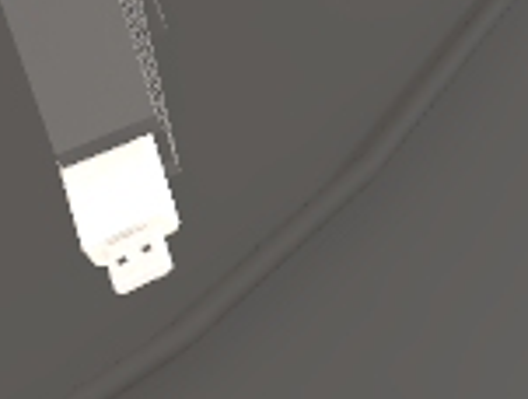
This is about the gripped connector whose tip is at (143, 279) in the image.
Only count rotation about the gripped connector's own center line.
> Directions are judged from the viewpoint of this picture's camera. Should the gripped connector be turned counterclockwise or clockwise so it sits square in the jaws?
clockwise

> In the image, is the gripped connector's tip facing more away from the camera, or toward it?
toward
